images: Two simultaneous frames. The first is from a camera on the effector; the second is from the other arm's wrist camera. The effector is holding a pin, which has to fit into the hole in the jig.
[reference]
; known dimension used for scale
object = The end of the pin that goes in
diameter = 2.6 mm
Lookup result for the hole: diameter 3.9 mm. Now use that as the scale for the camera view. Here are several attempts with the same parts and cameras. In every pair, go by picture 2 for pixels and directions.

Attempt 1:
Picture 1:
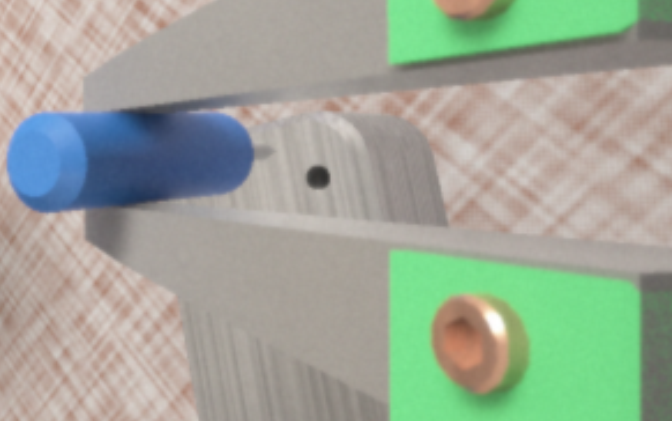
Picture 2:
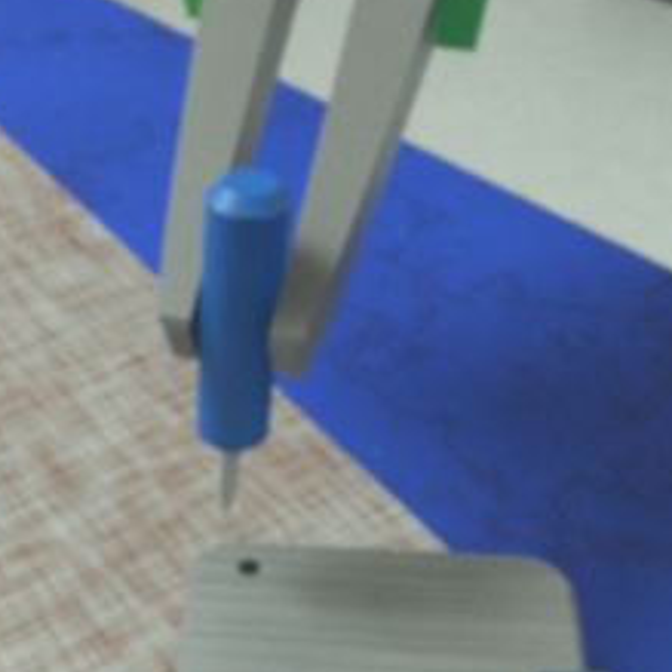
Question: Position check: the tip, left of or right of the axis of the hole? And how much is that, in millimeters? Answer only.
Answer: 4.0 mm left
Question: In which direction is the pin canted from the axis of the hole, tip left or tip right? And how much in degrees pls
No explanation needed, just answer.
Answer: 2.8 degrees left
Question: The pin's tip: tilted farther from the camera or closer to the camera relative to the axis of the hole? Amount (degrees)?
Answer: 4.3 degrees closer
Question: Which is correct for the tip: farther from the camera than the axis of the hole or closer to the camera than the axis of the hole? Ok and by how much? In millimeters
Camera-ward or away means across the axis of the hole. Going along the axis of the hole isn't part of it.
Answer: 1.1 mm farther
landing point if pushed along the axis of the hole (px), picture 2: [226, 562]

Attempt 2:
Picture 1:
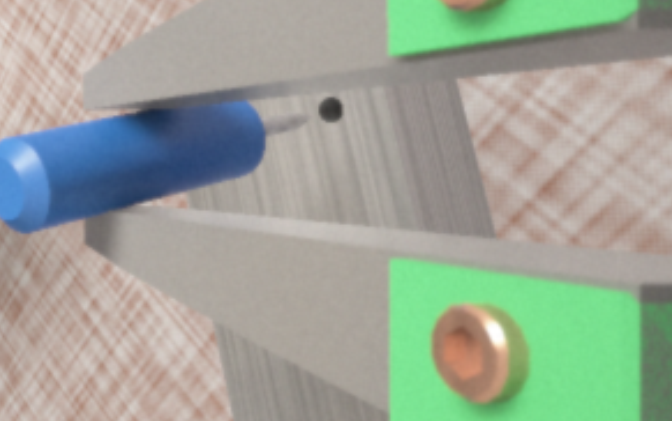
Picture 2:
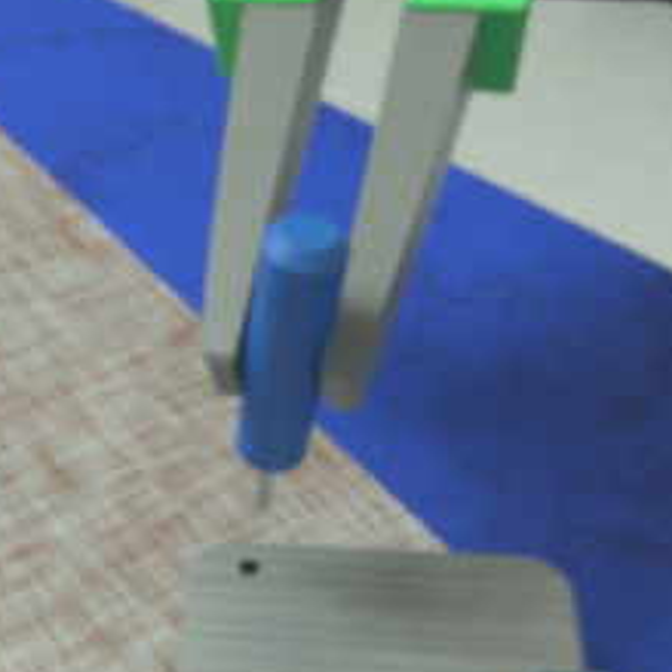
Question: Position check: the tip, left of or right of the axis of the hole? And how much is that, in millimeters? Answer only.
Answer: 1.3 mm right
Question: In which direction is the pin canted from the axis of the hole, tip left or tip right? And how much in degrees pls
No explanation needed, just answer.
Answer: 5.1 degrees left
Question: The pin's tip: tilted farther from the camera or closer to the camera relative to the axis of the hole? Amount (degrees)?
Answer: 4.1 degrees farther
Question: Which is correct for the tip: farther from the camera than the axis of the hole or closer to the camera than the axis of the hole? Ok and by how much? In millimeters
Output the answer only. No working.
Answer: 2.7 mm farther
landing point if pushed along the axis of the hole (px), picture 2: [257, 556]

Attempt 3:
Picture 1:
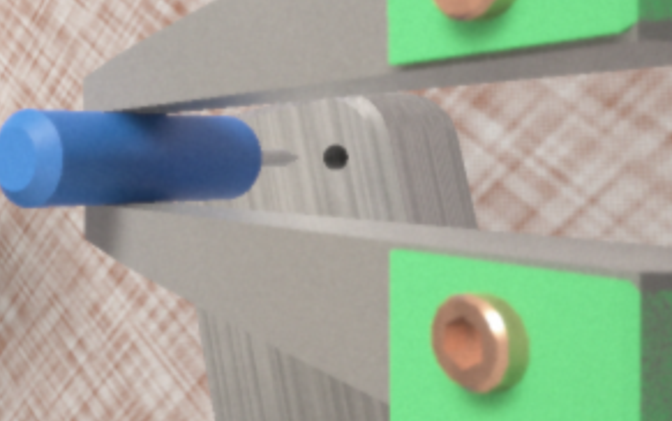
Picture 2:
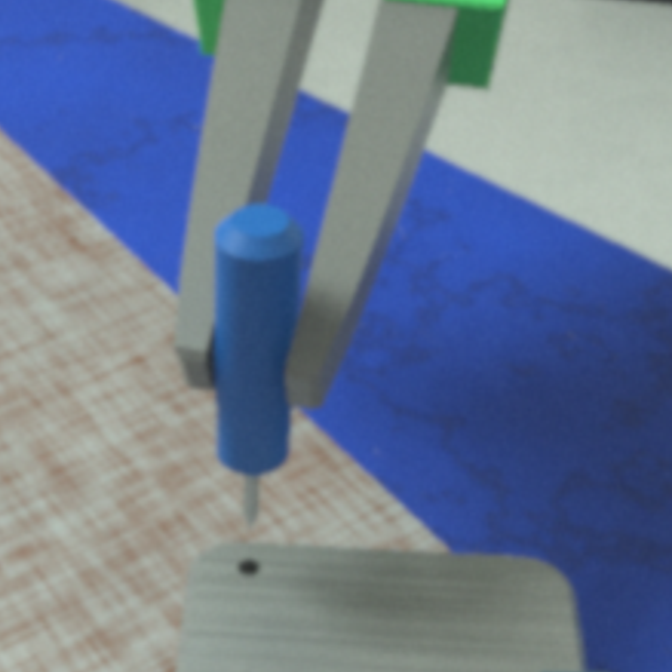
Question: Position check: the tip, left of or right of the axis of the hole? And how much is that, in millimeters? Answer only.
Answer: 0.0 mm
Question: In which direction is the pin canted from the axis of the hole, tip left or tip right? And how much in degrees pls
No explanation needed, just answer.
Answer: 0.0 degrees
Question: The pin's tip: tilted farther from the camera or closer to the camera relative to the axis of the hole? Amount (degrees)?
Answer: 0.0 degrees
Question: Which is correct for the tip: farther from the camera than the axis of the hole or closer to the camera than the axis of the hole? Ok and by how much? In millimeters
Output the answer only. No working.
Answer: 0.0 mm
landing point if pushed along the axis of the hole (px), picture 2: [249, 567]

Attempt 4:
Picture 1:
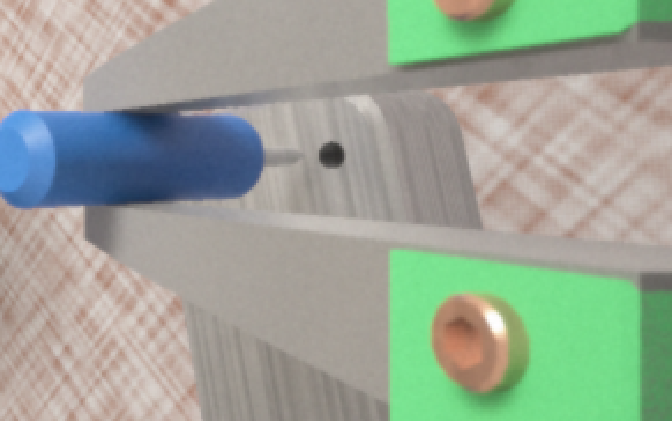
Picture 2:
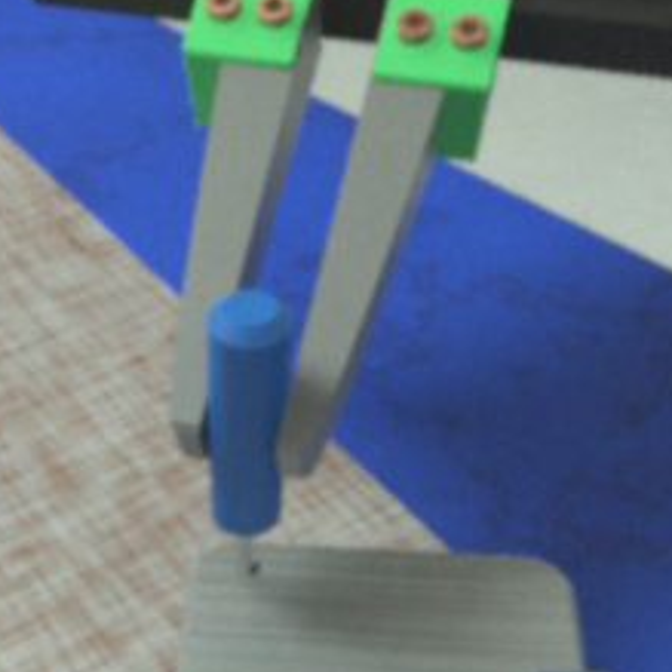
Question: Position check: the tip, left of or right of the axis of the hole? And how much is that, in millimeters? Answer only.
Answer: 0.7 mm left
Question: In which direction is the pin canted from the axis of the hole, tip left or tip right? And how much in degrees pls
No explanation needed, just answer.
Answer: 0.2 degrees right
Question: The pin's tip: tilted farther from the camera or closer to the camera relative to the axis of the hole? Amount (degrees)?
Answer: 2.1 degrees farther
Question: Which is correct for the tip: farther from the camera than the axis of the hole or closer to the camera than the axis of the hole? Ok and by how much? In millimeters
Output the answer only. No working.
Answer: 3.4 mm closer
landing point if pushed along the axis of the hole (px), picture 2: [244, 581]

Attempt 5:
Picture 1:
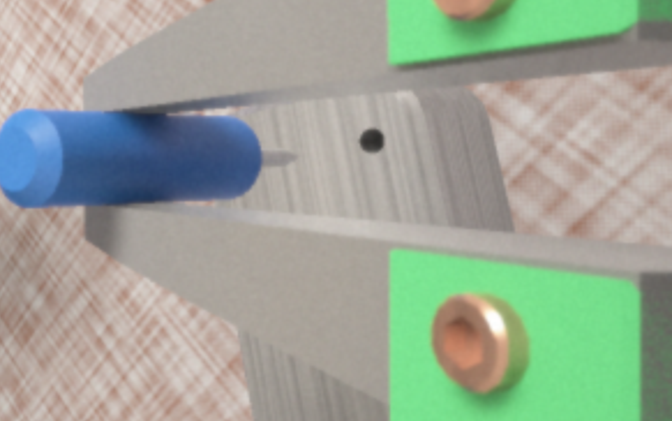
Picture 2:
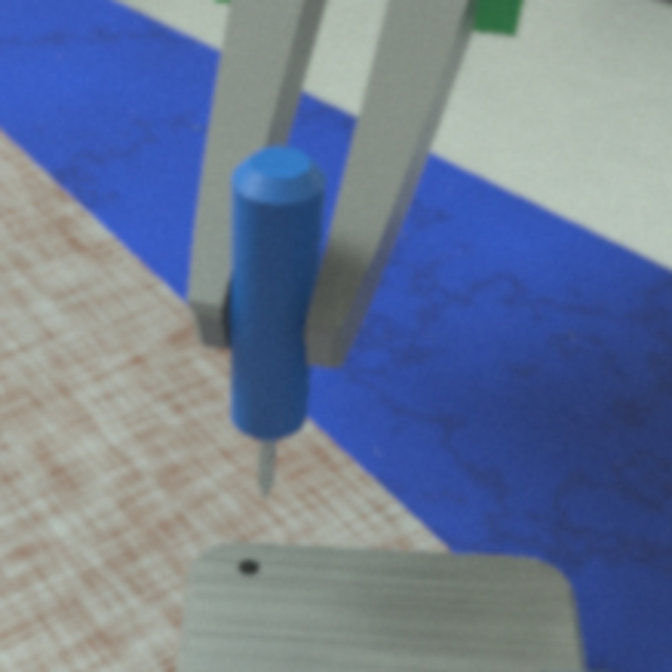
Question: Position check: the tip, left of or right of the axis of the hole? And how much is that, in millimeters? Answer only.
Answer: 2.2 mm right
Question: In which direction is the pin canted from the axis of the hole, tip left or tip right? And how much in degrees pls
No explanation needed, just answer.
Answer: 0.0 degrees
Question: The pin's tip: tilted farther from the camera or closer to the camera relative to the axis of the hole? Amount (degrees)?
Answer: 0.0 degrees
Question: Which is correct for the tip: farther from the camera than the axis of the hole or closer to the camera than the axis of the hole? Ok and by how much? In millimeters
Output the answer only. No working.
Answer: 1.6 mm closer
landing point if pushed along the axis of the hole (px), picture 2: [261, 574]
